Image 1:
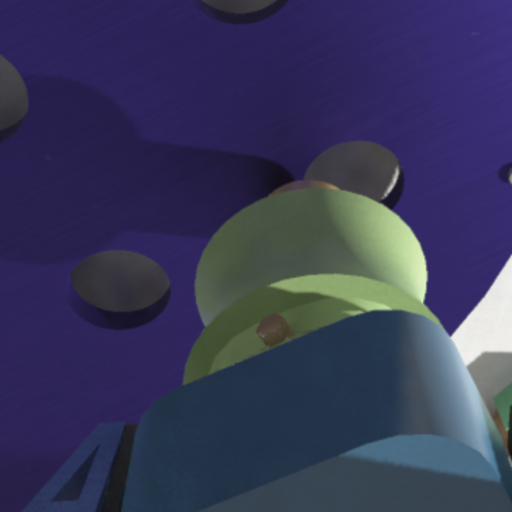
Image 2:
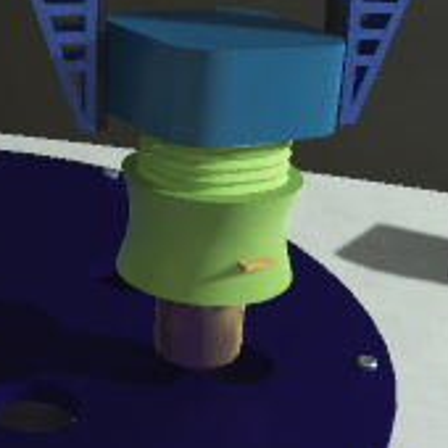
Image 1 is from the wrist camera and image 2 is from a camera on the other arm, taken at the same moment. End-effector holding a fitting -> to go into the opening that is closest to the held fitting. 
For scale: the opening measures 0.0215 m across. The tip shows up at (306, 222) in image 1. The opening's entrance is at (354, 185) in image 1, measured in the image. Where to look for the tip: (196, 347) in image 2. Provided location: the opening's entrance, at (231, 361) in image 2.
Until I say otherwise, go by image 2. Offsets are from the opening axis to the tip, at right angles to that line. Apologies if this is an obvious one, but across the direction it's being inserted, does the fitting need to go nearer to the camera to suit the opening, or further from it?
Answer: further

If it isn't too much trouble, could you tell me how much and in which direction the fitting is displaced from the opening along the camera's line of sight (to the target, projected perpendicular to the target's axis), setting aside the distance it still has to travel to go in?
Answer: 6.8 mm toward the camera

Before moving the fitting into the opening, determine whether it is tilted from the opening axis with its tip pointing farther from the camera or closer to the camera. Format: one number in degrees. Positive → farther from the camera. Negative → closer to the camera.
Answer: -1

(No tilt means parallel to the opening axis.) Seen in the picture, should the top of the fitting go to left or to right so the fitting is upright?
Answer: right

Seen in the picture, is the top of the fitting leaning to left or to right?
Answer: left
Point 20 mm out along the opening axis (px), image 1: (369, 242)
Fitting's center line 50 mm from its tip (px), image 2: (214, 150)
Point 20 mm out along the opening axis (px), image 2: (243, 290)
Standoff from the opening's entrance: 6.0 mm
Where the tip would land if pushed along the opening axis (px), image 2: (193, 368)
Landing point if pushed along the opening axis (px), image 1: (303, 206)
